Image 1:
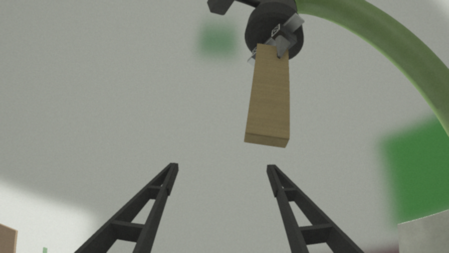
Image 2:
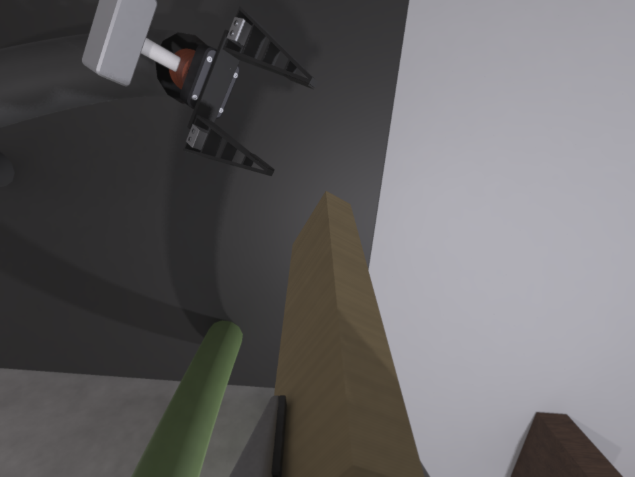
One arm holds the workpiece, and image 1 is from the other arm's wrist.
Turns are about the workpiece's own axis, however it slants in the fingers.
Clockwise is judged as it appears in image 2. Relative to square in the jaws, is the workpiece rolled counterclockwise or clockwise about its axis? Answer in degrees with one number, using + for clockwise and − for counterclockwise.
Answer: 32
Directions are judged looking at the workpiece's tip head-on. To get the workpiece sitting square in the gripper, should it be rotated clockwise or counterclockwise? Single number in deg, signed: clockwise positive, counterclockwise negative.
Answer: 32
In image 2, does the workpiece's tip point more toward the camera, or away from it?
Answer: away
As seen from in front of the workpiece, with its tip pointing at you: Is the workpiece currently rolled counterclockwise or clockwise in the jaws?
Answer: counterclockwise
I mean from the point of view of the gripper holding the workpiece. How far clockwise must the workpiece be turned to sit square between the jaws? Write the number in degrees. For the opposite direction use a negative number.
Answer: -32
